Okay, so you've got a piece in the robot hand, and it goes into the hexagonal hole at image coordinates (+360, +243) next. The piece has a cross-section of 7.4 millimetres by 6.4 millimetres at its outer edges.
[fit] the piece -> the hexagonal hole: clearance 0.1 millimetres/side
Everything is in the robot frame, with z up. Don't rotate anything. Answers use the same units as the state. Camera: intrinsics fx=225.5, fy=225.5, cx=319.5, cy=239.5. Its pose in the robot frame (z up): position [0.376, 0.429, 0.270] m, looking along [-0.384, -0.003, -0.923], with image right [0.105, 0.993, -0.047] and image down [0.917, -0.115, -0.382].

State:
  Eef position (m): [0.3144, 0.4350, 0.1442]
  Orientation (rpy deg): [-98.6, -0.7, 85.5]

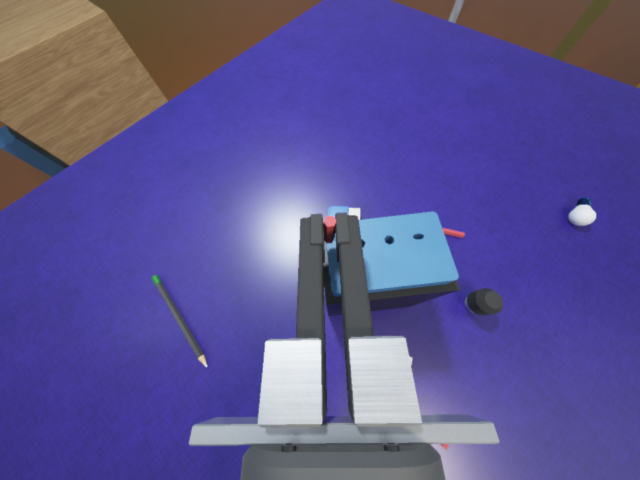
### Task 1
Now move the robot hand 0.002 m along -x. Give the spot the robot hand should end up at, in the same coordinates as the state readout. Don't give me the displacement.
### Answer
[0.3124, 0.4350, 0.1442]
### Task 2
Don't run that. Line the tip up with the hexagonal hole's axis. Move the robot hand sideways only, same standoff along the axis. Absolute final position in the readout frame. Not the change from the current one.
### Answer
[0.3160, 0.4569, 0.1442]
